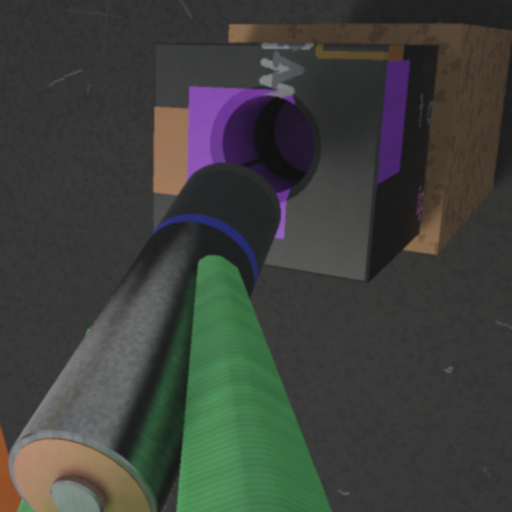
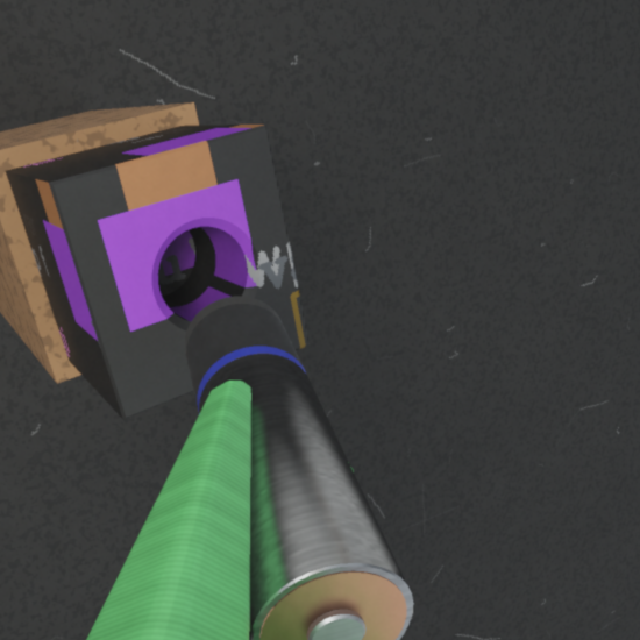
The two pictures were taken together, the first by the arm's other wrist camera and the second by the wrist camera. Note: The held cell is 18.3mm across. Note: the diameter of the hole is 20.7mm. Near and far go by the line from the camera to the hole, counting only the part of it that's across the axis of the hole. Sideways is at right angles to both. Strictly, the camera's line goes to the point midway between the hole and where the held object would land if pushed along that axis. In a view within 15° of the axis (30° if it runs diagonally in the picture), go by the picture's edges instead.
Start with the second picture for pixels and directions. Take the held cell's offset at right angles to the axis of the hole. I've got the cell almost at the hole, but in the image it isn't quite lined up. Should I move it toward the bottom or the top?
top

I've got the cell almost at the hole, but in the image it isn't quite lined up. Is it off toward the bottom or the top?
bottom

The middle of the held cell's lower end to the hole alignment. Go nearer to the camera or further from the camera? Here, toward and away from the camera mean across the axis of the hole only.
further

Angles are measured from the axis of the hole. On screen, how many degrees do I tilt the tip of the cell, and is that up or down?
19°, down

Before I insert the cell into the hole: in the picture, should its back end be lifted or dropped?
Lifted

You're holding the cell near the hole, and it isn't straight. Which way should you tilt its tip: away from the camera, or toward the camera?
toward

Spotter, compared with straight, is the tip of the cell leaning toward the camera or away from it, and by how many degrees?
Away from the camera, 7°

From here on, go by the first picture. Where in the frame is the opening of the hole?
[263, 146]

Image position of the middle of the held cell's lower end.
[230, 207]

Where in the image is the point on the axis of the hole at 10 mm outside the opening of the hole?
[243, 151]

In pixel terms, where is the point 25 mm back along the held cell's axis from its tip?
[188, 287]

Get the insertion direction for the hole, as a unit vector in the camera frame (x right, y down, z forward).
[0.52, -0.21, 0.83]

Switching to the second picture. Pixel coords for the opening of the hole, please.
[207, 276]

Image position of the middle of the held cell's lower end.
[234, 341]

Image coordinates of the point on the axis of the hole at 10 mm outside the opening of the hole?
[227, 285]

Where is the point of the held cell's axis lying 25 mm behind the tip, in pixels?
[262, 419]

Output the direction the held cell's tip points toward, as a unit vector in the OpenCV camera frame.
[-0.21, -0.51, 0.84]

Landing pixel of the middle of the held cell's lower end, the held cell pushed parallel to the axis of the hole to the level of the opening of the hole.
[181, 311]

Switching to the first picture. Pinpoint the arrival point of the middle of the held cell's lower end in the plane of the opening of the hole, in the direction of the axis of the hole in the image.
[284, 184]

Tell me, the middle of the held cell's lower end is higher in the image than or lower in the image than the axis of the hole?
lower

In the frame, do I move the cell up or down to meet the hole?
up
